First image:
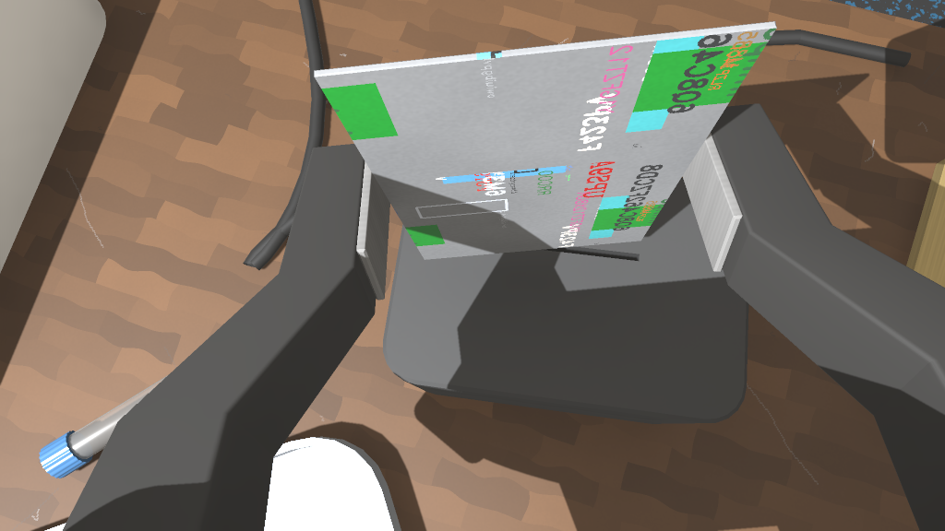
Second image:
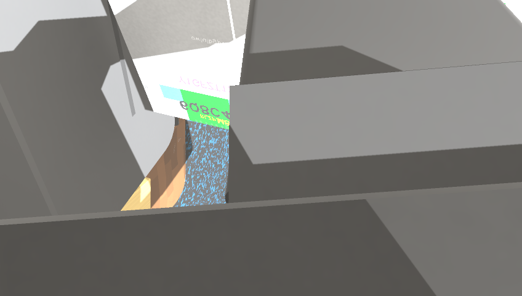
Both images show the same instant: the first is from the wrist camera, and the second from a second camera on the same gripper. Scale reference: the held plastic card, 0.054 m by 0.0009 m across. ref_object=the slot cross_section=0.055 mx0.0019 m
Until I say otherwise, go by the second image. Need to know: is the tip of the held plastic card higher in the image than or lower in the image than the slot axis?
lower

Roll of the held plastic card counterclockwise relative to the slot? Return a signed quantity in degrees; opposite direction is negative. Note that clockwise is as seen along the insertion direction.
12

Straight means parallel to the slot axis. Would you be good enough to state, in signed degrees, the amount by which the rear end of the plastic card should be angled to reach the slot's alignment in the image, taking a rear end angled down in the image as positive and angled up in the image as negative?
+2°

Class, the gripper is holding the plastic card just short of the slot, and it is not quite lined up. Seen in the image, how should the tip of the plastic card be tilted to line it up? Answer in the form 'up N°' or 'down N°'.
up 2°

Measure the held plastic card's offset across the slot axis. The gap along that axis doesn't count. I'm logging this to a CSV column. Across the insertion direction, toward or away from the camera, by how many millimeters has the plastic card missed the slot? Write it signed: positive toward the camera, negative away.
2

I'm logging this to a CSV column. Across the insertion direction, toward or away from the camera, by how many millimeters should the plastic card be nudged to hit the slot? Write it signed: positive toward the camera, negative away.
-2

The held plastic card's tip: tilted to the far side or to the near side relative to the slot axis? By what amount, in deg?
2° to the far side

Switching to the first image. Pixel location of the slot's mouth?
(531, 245)

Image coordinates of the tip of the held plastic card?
(531, 248)

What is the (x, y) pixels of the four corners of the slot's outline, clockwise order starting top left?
(428, 229), (637, 253), (636, 260), (427, 236)

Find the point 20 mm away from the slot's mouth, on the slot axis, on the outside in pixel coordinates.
(535, 220)

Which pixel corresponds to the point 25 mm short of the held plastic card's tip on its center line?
(532, 216)

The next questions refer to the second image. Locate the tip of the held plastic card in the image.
(126, 42)

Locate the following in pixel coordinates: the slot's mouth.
(116, 34)

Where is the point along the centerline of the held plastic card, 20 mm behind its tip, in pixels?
(195, 55)

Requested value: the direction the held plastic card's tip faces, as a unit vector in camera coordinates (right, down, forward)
[-0.94, -0.23, 0.26]

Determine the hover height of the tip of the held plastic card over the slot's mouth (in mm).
4

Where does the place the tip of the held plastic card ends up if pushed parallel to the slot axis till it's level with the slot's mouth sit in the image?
(112, 39)

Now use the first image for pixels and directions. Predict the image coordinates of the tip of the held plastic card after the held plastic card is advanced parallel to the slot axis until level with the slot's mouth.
(530, 253)
